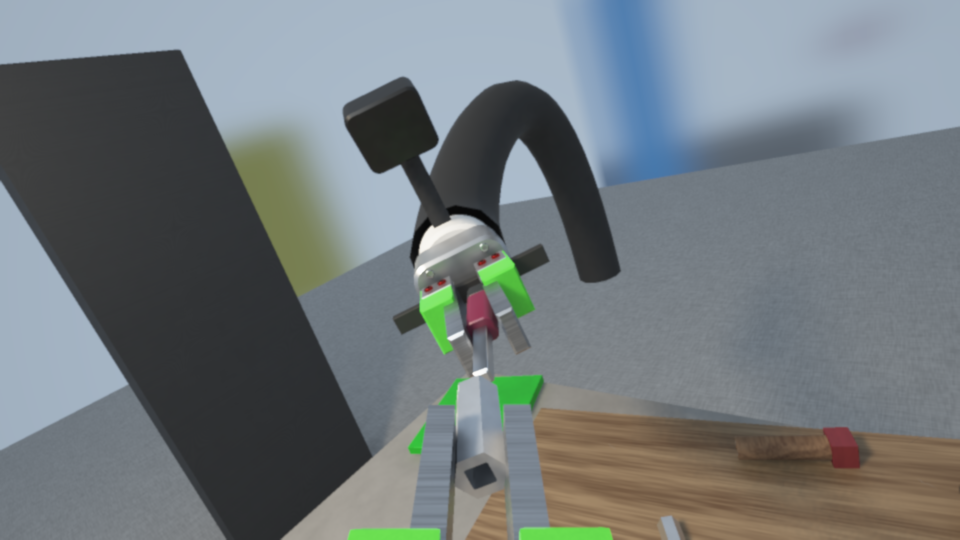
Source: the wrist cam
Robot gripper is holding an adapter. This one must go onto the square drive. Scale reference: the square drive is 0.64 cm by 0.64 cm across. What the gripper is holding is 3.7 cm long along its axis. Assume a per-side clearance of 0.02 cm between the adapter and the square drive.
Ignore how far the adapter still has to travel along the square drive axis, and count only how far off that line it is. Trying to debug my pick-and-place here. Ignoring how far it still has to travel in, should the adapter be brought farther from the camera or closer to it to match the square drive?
Farther
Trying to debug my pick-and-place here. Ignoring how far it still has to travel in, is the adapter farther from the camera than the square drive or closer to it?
Closer
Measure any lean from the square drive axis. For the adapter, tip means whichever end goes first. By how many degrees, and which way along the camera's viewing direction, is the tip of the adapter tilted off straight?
5° away from the camera
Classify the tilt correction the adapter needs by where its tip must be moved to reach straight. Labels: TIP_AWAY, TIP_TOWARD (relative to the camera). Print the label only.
TIP_TOWARD
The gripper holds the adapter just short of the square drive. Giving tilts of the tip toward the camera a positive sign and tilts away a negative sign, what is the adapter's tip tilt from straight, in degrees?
-5°
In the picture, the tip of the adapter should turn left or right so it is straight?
right
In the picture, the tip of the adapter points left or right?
left
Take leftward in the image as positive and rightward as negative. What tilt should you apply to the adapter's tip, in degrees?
-2°
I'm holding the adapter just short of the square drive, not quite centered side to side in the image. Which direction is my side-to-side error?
Leftward.
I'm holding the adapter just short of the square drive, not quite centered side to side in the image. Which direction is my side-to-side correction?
Rightward.
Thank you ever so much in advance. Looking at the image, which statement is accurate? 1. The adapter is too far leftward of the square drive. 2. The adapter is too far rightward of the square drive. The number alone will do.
1
